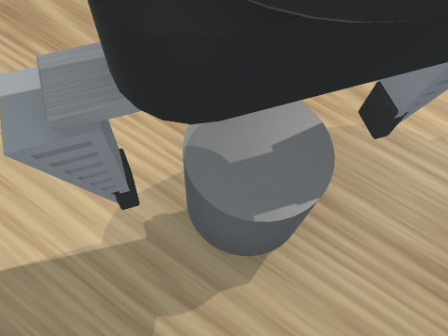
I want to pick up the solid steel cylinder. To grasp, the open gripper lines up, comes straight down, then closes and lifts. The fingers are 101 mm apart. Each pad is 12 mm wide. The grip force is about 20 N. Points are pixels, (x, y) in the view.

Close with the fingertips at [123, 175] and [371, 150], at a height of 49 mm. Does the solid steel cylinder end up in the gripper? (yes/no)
yes
